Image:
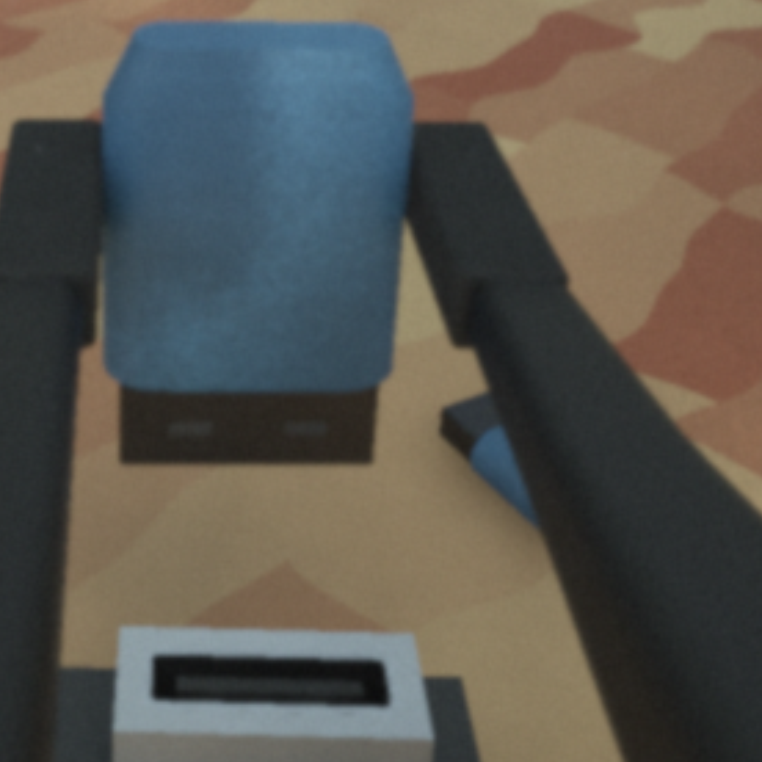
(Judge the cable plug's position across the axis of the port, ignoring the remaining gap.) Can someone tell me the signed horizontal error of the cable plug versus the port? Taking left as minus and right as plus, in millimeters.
-3.8 mm

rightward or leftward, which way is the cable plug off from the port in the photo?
leftward

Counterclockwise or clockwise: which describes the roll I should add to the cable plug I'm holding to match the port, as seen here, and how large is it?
Clockwise, 2.0°.

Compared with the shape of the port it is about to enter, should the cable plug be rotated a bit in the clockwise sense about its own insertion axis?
Yes

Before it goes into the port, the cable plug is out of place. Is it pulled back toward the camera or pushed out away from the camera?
Pulled back
